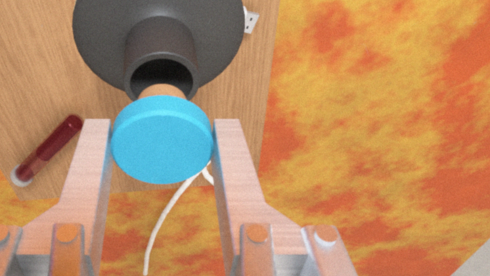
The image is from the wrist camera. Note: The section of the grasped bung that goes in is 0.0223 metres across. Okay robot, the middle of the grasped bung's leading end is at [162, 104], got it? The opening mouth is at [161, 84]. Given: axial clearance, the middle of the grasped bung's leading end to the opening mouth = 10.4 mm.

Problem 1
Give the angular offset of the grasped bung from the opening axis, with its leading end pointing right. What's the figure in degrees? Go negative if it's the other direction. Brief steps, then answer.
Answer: Leading end at [162, 104]
20 mm back along its center line: [162, 144]
If it were straight, that would be at [164, 148]
The difference has a component of 1.9 px left
At about 3.24 px/mm, that's 1.9 / 3.24 = 0.6 mm
Its rear end leans asin(0.6 / 20) = 2° that way, so its leading end points right
Final answer: 2
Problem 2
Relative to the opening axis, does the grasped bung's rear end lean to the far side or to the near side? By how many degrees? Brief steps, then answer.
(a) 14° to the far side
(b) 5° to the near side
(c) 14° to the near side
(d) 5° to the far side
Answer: If it were straight, the grasped bung would be seen about 43° from end-on
It's seen about 38° from end-on
Its rear end leans 43 - 38 = 5° to the near side, so its leading end points to the far side
Final answer: b
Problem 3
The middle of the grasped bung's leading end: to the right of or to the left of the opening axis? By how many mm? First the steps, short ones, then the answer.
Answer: Leading end at [162, 104], opening at [161, 84]
Gap along the axis ≈ 10.4 mm
Pushed straight in, it lands at [161, 84]
Its miss has a component of 0.5 px left
Scale that way ≈ 2.75 px/mm
Offset = 0.5 / 2.75 = 0.2 mm
Final answer: Left, 0.2 mm
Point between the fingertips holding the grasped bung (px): [162, 138]
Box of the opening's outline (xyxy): [129, 58, 192, 106]
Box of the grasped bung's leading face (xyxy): [137, 84, 186, 122]
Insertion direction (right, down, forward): [-0.03, -0.71, 0.70]
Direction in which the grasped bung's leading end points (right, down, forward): [0.00, -0.65, 0.76]
